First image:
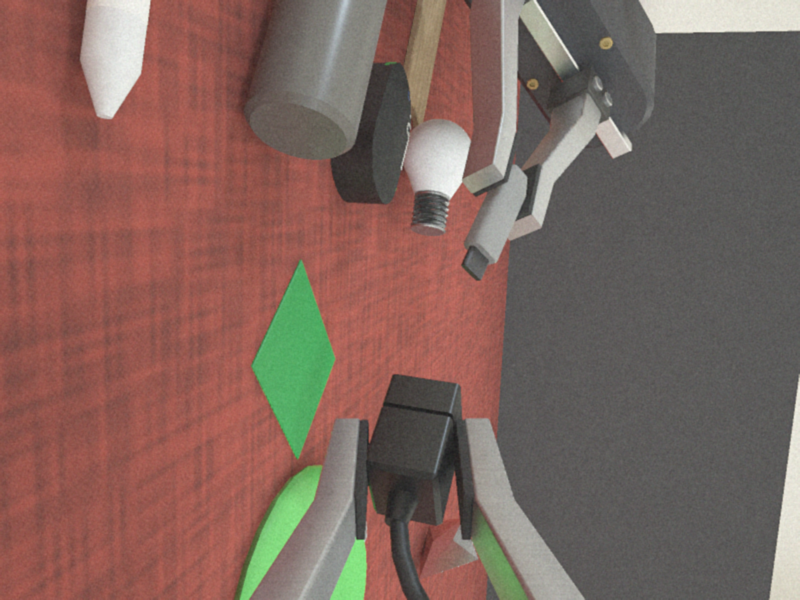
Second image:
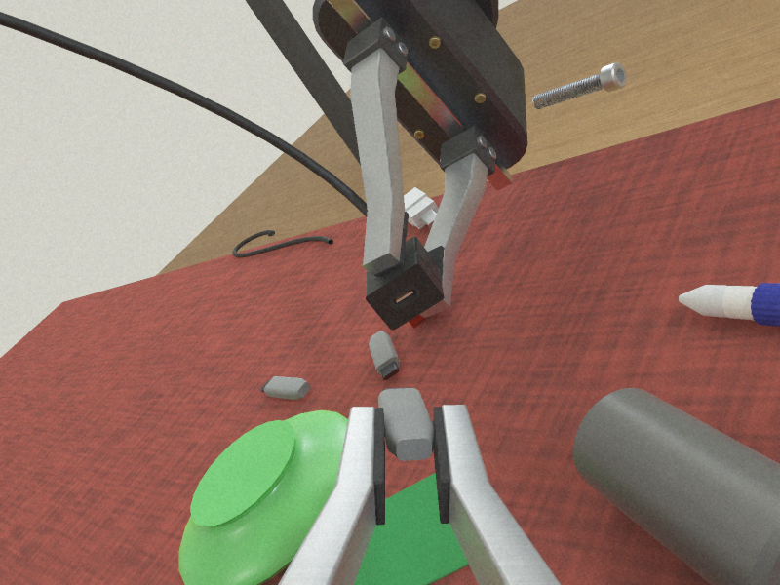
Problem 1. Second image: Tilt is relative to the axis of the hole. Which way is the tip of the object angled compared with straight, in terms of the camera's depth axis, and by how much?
Away from the camera, 17°
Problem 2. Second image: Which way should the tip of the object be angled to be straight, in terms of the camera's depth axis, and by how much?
Toward the camera, 17°
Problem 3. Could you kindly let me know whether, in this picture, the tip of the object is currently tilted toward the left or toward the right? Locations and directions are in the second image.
The tip is tilted toward the left.
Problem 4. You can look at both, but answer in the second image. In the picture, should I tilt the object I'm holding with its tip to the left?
No
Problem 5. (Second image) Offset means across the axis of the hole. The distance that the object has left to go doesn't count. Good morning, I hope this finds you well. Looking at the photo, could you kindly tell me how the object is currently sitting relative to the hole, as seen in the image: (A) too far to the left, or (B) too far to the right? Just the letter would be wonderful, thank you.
A
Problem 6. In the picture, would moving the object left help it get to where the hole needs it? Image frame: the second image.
No
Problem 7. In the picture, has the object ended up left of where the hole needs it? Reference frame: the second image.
Yes
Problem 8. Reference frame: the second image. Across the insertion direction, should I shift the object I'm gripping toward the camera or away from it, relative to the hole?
I should shift it toward the camera.
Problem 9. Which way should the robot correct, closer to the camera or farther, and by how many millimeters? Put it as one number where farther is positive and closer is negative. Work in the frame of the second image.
-1.8 mm
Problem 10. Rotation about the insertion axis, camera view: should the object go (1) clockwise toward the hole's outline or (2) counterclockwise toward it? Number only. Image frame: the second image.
2
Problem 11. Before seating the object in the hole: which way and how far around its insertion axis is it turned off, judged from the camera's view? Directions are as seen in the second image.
clockwise 35°
